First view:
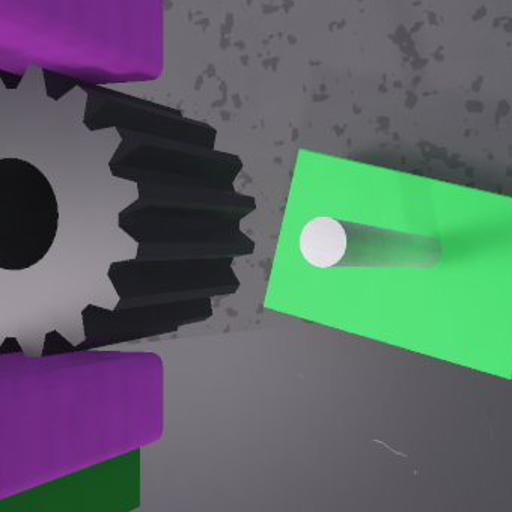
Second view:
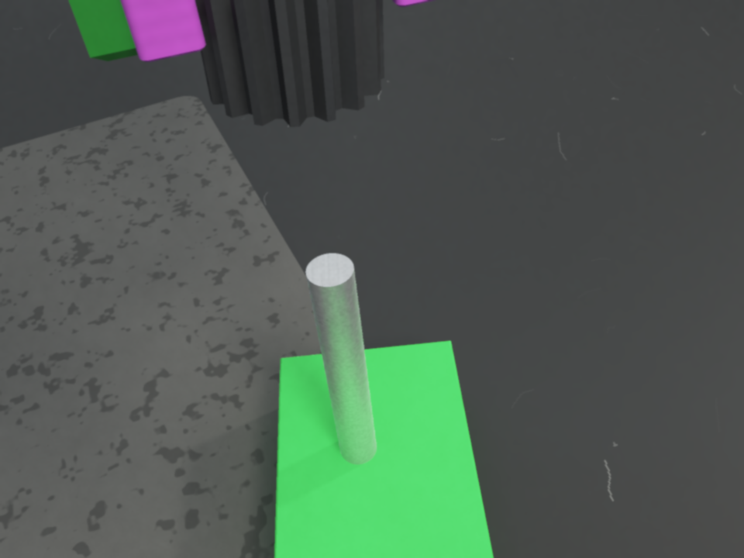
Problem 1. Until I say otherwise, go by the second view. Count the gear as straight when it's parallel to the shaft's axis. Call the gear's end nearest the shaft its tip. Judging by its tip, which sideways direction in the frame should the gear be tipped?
Right
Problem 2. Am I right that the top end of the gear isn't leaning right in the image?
No
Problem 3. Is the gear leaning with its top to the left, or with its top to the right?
Top to the right
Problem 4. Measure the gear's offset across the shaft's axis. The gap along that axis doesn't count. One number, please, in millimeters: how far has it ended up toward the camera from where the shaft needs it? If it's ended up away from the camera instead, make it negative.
+1 mm
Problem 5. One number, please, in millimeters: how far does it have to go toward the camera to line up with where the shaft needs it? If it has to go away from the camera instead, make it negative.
-1 mm
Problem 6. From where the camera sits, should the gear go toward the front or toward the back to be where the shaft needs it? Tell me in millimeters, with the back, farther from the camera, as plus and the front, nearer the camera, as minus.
+1 mm
